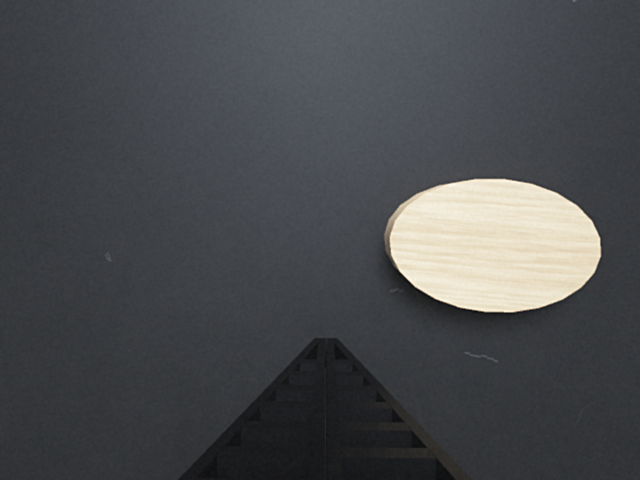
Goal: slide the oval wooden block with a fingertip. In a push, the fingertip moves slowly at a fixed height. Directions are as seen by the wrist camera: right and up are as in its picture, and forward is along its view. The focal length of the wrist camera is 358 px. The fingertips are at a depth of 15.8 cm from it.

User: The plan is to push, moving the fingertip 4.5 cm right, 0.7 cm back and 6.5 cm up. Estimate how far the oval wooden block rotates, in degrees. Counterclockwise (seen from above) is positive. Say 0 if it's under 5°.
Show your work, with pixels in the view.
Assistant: The push goes from (326, 344) to (433, 195).
In the view, it goes mostly up.
The center of mass is at (487, 244).
The push's line passes left of the center of mass.
Pushing up, left of the center of mass, turns it clockwise.
Answer: -36

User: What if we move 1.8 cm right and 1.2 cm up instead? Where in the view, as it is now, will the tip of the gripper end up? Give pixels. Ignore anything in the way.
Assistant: (366, 317)

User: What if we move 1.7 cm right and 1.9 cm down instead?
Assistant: (365, 387)

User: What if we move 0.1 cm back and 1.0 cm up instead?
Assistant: (326, 323)

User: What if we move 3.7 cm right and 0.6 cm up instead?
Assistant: (410, 331)

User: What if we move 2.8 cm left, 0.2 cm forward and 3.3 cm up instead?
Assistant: (263, 268)

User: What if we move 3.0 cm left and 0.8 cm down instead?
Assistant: (259, 361)
